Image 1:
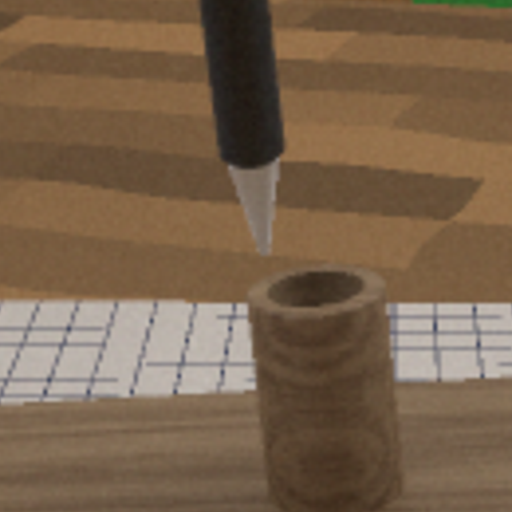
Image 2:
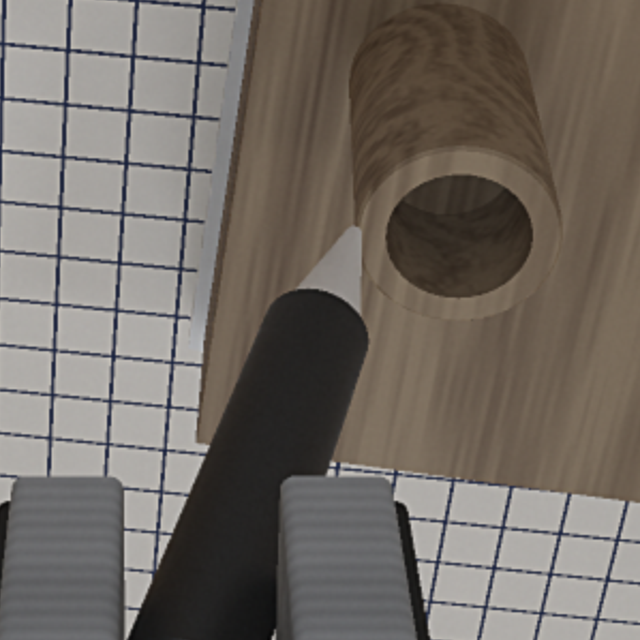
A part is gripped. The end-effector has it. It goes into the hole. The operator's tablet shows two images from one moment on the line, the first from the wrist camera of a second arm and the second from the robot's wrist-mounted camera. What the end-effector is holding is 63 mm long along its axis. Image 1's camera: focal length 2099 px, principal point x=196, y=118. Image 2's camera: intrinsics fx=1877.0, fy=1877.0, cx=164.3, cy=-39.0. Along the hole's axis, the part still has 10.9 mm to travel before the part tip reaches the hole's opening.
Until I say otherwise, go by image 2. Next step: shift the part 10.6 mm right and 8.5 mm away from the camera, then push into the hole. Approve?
No. Swing the part's tail end 13° right, pivoting on its tip. Then make that move, and slide it straight in.
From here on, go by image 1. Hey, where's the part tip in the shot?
x=264, y=252
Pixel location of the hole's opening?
x=315, y=288
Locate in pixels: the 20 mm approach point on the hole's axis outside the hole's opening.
x=303, y=166
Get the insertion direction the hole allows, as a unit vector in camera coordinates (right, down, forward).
[0.11, 0.96, 0.27]
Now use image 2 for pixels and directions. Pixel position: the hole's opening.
x=459, y=237
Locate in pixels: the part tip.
x=354, y=232
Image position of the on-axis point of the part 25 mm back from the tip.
x=297, y=382
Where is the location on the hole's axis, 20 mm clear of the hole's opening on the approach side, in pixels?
x=474, y=352
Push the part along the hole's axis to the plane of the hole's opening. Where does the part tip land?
x=351, y=175
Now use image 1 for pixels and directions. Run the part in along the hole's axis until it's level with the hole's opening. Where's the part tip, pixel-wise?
x=271, y=320
